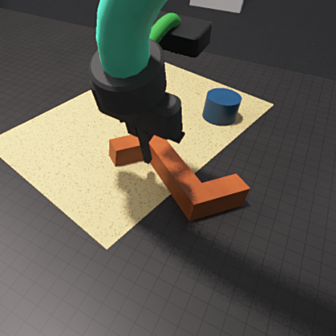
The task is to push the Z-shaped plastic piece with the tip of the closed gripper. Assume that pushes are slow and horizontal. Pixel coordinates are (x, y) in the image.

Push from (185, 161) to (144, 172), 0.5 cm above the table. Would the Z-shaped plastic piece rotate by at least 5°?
Yes
